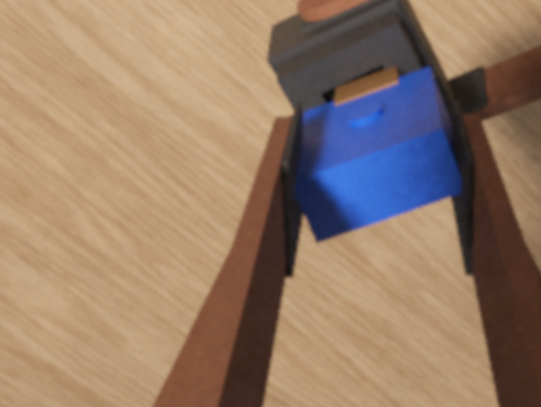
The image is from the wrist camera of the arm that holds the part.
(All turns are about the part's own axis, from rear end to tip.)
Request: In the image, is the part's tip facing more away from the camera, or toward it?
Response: away
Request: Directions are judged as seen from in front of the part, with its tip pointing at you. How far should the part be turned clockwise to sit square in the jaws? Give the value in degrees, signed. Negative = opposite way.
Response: -20
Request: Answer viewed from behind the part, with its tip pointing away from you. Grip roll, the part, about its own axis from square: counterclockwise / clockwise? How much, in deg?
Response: 20° counterclockwise
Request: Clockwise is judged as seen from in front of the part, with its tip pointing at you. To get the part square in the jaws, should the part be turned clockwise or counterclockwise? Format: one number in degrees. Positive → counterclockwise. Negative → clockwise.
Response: +20
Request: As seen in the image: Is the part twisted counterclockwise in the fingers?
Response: yes
